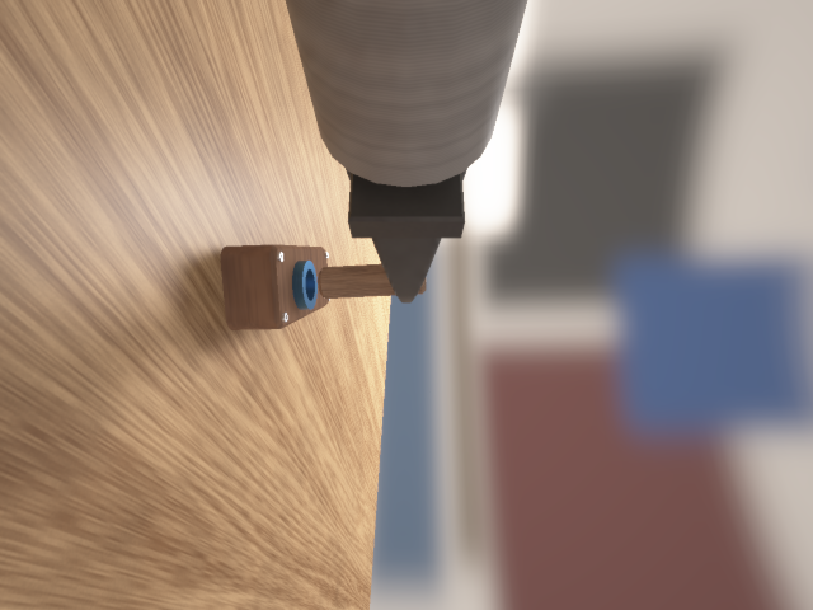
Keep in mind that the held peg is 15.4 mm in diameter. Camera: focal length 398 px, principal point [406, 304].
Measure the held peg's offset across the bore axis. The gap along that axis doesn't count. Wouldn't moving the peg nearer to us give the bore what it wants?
No

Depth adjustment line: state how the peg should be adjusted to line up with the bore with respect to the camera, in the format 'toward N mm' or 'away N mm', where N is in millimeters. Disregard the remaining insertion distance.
away 12.8 mm

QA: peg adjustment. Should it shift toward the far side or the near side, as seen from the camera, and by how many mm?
Far side, 12.8 mm
